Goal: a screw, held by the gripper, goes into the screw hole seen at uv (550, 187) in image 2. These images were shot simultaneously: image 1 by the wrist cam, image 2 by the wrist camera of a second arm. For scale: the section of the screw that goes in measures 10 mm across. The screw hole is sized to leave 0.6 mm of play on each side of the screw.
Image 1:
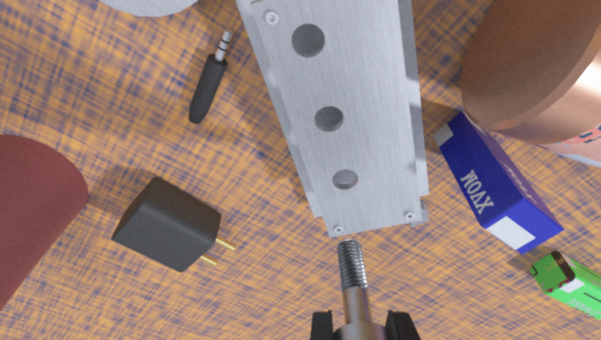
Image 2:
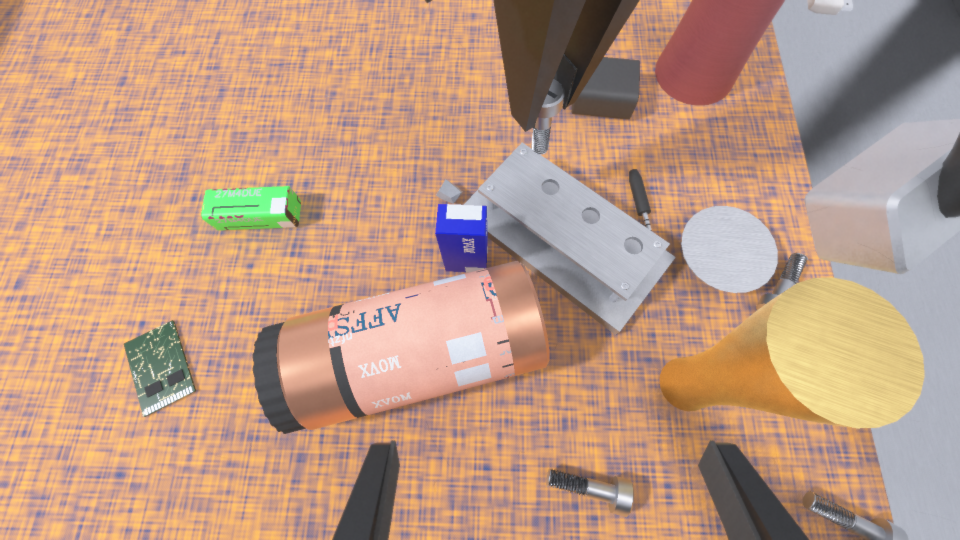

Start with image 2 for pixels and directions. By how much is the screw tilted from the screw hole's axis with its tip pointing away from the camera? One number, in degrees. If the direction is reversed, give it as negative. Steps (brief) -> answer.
If it were straight, the screw would be seen about 35° from end-on
It's seen about 37° from end-on
Its rear end leans 37 - 35 = 2° further from the camera, so its tip points nearer to the camera
=> -2
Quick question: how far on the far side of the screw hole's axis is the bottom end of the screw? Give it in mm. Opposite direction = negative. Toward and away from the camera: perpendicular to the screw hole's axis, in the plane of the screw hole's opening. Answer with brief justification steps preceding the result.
Image 2: tip at (539, 148), screw hole at (550, 187)
Image 1: tip at (348, 245), screw hole at (345, 179)
Let g be the gap along the axis, d the offset away from image 2's camera, and s the offset to the right in image 2
s ≈ -11.1 mm
In image 2 it looks 20.3 mm out along the axis: 0.51 g + 0.86 d + 0.03 s = 20.3
In image 1 it looks -2.7 mm across the axis (right is positive): -0.85 d - 0.52 s = -2.7
Solving: g = 23.6 mm, d = 10.0 mm
=> +10.0
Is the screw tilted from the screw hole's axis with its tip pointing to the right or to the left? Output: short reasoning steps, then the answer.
Tip at (539, 148)
30 mm back along its center line: (543, 112)
If it were straight, that would be at (545, 114)
The difference has a component of 3.0 px to the left
At about 1.91 px/mm, that's 3.0 / 1.91 = 1.6 mm
Its rear end leans asin(1.6 / 30) = 3° that way, so its tip points to the right
=> right
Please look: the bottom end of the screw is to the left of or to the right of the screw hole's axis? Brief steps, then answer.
Tip at (539, 148), screw hole at (550, 187)
Gap along the axis ≈ 23.9 mm
Pushed straight in, it lands at (535, 170)
Its miss has a component of 17.7 px to the left
Scale that way ≈ 1.59 px/mm
Offset = 17.7 / 1.59 = 11.1 mm
=> left
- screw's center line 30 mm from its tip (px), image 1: (358, 316)
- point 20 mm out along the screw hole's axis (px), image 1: (350, 212)
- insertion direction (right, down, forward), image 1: [0.00, -0.61, 0.79]
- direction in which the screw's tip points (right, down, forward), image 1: [-0.01, -0.66, 0.75]
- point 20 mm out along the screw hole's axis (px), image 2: (554, 169)
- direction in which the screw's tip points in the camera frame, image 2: [0.06, 0.38, 0.92]
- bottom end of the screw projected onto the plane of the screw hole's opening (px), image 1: (343, 205)
